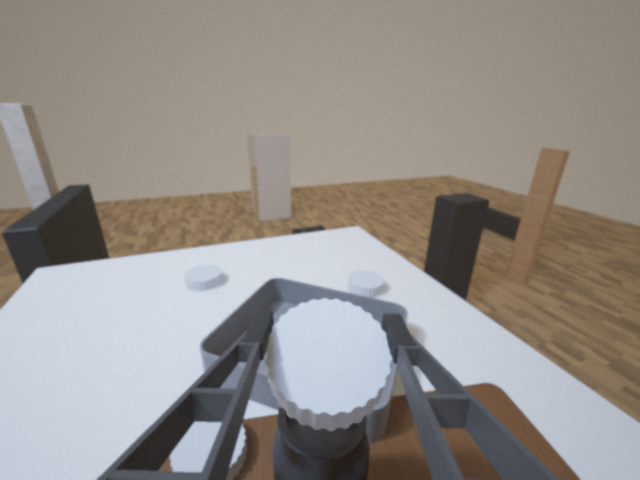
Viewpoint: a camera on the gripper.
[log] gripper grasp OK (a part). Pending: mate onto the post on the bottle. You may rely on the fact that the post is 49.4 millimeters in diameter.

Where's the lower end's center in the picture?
(327, 365)

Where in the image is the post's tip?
(322, 412)

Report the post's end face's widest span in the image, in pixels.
86

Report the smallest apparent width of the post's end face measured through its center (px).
77

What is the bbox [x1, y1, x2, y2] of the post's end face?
[279, 378, 364, 456]

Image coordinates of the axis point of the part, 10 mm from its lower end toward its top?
(327, 354)

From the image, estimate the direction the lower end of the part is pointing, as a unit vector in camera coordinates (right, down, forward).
[-0.02, 0.77, 0.64]

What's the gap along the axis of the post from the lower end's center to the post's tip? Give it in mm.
42.0 mm

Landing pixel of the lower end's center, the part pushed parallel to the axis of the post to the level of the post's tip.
(324, 425)

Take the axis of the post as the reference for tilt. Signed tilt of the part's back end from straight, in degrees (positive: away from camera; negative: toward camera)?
-17°

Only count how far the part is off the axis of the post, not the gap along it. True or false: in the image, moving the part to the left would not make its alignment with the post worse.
True

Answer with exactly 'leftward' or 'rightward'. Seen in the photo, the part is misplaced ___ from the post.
rightward

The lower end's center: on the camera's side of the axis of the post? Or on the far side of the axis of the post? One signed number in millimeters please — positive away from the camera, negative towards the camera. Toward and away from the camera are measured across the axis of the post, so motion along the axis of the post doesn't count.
-7.6

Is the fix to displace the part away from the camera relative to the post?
Yes

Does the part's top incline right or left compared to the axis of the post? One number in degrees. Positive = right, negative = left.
1
